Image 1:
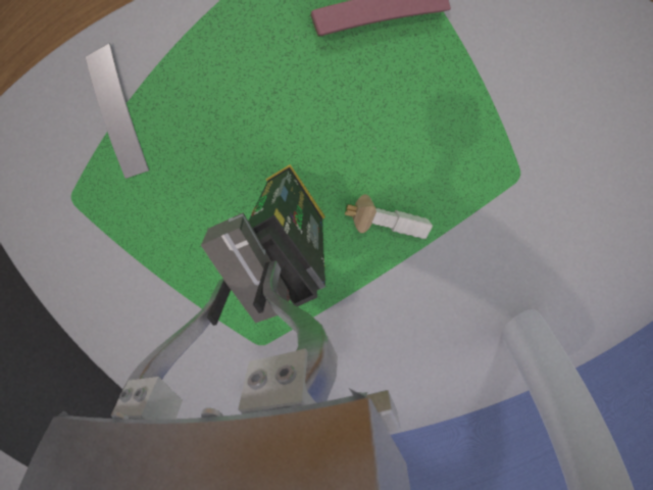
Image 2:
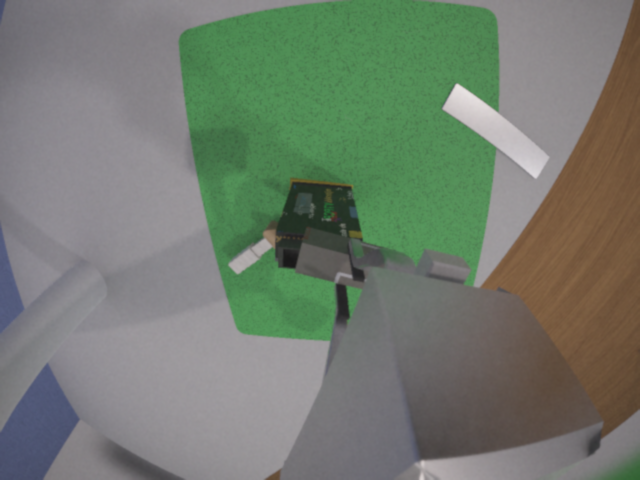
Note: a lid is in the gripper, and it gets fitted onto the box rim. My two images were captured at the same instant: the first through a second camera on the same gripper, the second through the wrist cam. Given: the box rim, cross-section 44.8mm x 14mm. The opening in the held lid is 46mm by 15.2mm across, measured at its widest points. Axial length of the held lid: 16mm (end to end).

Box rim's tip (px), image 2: (317, 260)
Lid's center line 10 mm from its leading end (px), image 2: (346, 263)
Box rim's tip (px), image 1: (283, 273)
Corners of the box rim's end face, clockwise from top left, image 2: (278, 246), (358, 253), (354, 274), (277, 267)
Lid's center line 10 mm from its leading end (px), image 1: (248, 273)
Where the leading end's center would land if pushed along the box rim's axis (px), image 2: (347, 249)
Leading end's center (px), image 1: (250, 261)
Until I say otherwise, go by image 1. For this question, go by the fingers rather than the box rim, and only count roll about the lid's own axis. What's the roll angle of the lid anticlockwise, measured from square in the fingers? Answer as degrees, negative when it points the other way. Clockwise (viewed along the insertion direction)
0
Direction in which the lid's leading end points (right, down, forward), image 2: [0.10, -0.53, 0.84]
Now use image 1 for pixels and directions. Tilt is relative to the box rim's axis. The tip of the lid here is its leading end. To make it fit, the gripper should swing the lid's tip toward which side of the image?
Right
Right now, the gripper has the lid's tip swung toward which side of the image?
Left
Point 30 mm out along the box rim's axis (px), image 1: (277, 312)
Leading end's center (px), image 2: (347, 252)
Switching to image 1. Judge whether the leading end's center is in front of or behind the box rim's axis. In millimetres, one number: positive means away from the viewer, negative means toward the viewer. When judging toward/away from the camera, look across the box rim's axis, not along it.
-4.3
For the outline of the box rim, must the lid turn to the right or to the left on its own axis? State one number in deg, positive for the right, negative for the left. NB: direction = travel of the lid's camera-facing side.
-9
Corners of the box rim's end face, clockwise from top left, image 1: (246, 246), (269, 233), (317, 297), (295, 307)
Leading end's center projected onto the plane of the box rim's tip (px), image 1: (251, 258)
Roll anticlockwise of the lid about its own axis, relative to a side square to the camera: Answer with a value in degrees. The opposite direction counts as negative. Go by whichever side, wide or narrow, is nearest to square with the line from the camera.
35
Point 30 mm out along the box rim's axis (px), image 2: (315, 294)
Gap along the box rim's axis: 3.0 mm
